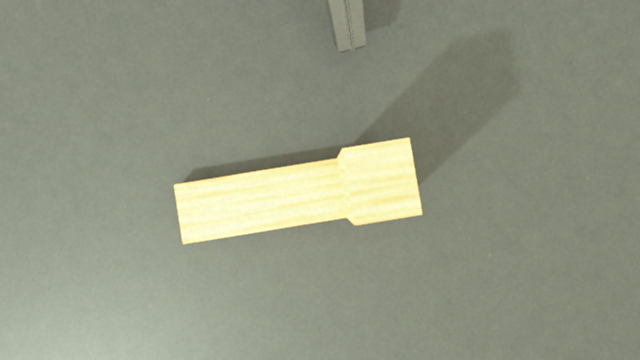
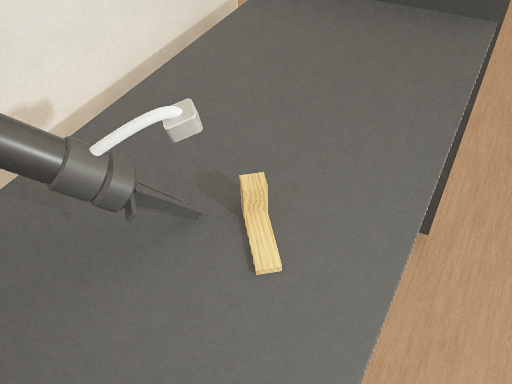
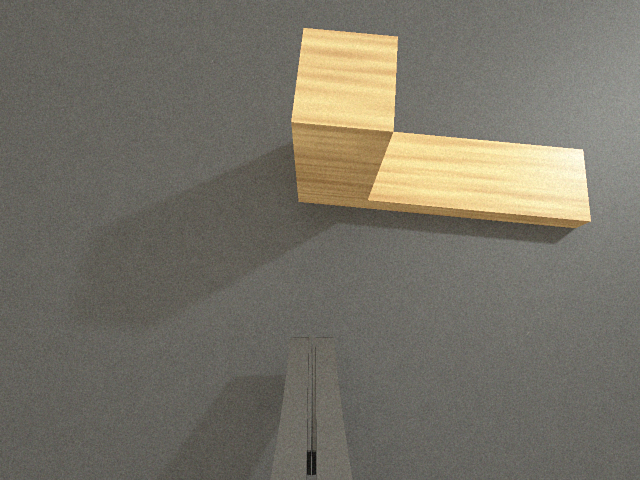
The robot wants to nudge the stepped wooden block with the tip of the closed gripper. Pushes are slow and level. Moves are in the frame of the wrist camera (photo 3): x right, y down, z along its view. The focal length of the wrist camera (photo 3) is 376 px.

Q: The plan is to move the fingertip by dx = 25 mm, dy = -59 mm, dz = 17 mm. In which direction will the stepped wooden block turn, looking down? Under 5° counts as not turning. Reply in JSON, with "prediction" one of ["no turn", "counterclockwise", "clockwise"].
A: {"prediction": "no turn"}

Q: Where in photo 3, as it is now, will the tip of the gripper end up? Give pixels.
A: (373, 189)

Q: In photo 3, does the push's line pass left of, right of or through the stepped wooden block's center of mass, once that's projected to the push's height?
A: Through it
